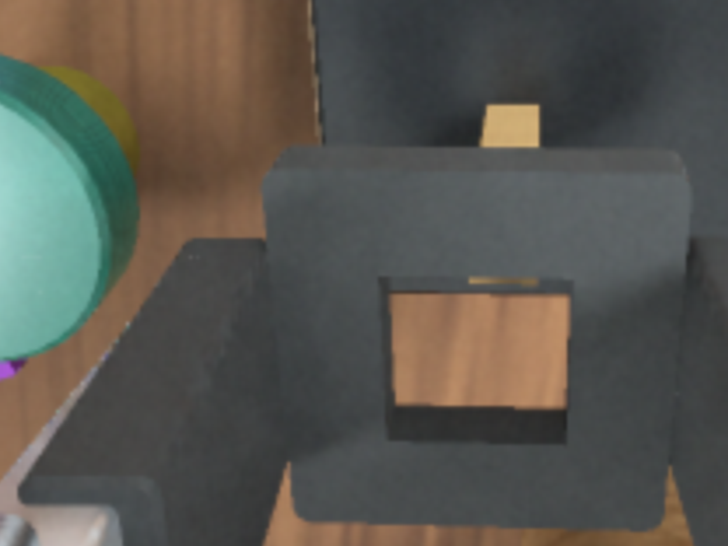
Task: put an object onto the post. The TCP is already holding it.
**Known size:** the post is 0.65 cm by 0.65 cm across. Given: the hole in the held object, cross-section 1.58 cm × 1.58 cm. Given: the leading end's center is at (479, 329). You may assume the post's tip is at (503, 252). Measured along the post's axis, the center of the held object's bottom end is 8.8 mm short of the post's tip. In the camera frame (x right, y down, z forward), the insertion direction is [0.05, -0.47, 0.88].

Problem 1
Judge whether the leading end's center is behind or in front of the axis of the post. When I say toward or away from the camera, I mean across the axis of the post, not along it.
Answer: behind
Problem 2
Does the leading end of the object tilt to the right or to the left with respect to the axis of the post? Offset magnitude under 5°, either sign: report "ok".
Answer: ok
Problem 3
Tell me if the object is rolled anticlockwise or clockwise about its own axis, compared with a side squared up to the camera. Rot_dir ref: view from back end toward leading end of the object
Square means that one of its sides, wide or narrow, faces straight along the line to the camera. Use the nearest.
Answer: anticlockwise
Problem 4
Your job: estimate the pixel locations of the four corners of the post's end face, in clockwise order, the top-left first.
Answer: (468, 220), (537, 220), (536, 284), (469, 283)
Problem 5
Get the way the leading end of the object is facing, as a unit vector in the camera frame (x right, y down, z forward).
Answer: [0.05, -0.47, 0.88]
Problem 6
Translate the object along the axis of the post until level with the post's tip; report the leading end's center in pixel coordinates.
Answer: (484, 289)
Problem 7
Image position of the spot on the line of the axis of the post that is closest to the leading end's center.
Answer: (499, 290)
